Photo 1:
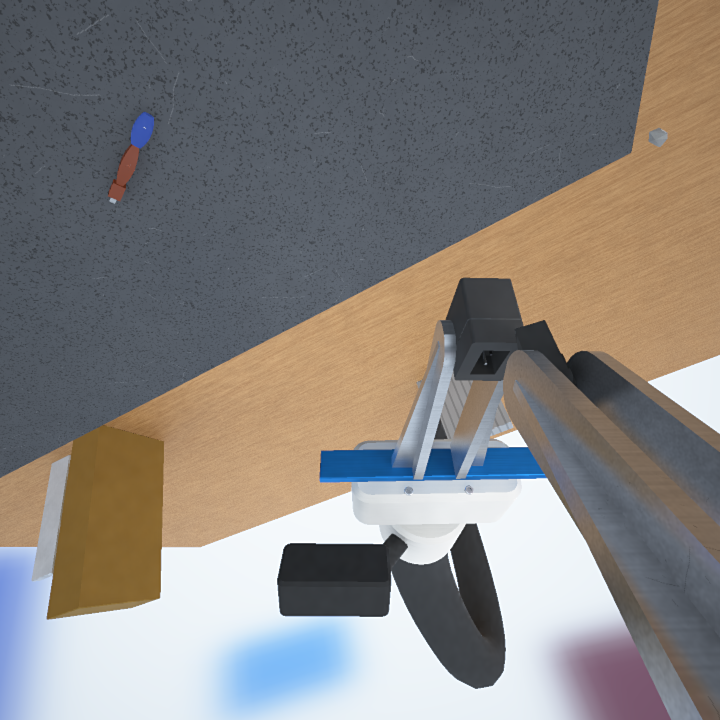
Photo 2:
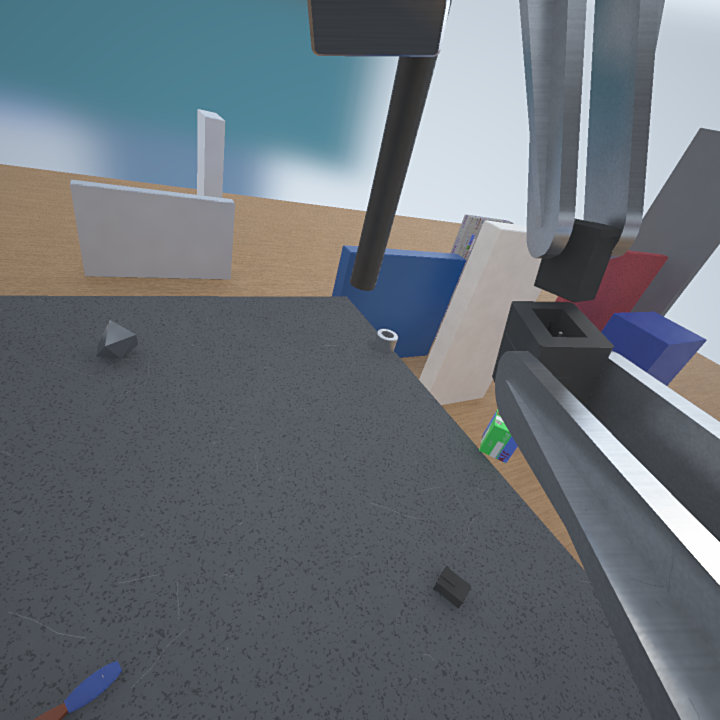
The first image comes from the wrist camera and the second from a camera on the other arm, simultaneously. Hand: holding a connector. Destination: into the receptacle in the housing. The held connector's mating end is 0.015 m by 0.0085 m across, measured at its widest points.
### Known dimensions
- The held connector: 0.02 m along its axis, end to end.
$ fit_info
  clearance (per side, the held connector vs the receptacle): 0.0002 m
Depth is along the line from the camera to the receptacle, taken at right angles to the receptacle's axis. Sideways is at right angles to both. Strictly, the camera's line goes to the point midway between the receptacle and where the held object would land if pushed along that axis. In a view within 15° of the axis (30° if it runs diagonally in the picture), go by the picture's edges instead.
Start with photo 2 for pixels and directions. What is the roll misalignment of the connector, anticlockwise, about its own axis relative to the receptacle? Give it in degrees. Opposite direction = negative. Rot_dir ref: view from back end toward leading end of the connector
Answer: +25.3
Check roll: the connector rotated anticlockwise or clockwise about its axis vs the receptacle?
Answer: anticlockwise
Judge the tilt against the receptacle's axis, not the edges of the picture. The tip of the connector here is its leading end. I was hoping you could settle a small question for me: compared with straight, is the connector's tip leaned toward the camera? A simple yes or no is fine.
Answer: Yes
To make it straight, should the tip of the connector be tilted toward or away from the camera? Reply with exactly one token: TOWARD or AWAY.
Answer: AWAY
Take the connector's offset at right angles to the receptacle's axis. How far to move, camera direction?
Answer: 17.8 mm toward the camera.
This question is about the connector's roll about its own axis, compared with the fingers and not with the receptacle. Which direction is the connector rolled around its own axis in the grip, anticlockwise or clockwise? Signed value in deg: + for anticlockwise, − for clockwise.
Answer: +25.4
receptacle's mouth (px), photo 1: (489, 363)
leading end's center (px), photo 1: (531, 338)
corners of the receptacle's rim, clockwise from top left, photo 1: (482, 350), (510, 350), (494, 374), (469, 374)
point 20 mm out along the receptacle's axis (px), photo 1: (500, 417)
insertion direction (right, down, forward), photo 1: [-0.01, -0.86, 0.51]
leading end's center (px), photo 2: (562, 293)
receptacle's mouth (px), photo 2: (558, 322)
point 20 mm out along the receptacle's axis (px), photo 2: (584, 248)
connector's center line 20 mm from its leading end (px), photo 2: (586, 223)
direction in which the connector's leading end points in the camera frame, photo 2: [-0.07, 0.87, 0.49]
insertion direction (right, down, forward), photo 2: [-0.02, 0.81, 0.58]
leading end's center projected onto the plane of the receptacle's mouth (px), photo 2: (561, 296)
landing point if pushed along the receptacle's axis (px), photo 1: (530, 336)
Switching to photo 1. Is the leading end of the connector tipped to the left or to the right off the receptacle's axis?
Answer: left
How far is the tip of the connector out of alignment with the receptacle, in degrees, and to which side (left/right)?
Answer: 5.3 degrees, left
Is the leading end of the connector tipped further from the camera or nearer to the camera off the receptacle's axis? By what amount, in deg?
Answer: further, 4.2 degrees
